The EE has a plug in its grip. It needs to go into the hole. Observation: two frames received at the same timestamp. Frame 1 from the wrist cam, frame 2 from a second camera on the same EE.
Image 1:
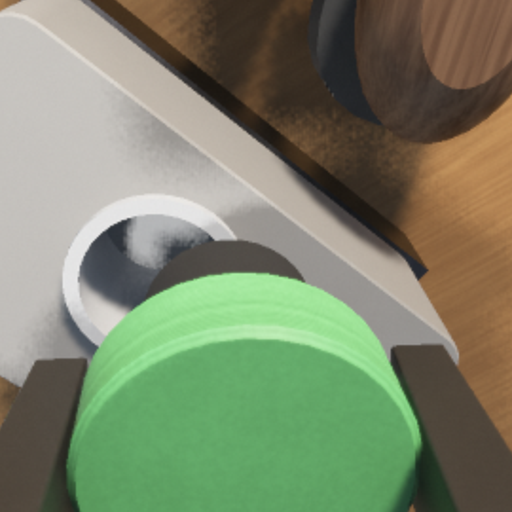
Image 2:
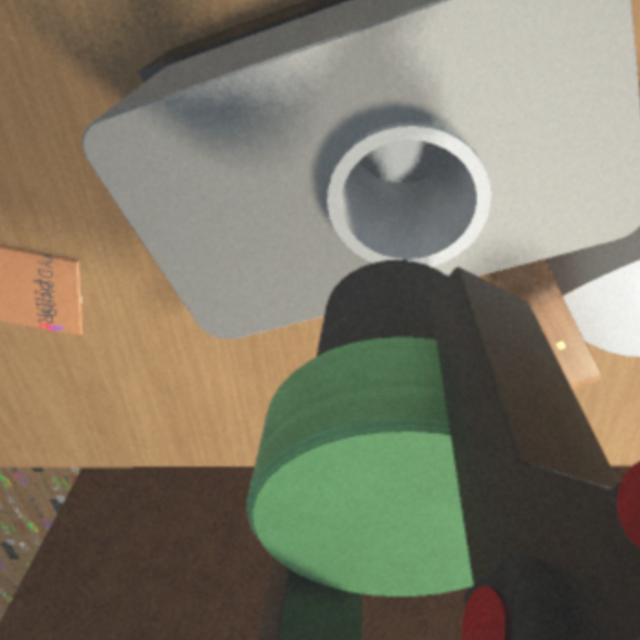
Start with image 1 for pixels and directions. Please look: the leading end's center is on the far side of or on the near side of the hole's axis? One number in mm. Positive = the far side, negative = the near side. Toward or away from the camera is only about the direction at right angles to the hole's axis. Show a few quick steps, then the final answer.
Image 1: leading end at [228, 318], hole at [156, 287]
Image 2: leading end at [396, 316], hole at [409, 203]
Let g be the gap along the axis, d the offset away from image 1's camera, and s the offset to the right in image 1
s ≈ 12.1 mm
In image 1 it looks 3.5 mm out along the axis: 0.45 g + 0.89 d - 0.09 s = 3.5
In image 2 it looks 20.7 mm out along the axis: 0.49 g - 0.58 d + 0.65 s = 20.7
Solving: g = 20.2 mm, d = -5.1 mm
=> -5.1

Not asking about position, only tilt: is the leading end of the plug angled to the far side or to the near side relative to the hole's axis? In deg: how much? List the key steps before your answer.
Leading end at [228, 318]
30 mm back along its center line: [241, 439]
If it were straight, that would be at [236, 441]
The difference has a component of 2.0 px to the near side
At about 6.79 px/mm, that's 2.0 / 6.79 = 0.3 mm
Its tail end leans asin(0.3 / 30) = 1° that way, so its leading end points to the far side
=> far side, 1 degree
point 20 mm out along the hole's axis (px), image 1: [149, 344]
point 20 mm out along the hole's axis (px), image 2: [414, 259]
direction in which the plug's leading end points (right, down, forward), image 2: [0.00, -0.53, 0.85]
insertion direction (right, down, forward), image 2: [0.00, -0.51, 0.86]
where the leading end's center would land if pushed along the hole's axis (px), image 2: [394, 254]
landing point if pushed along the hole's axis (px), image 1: [224, 263]
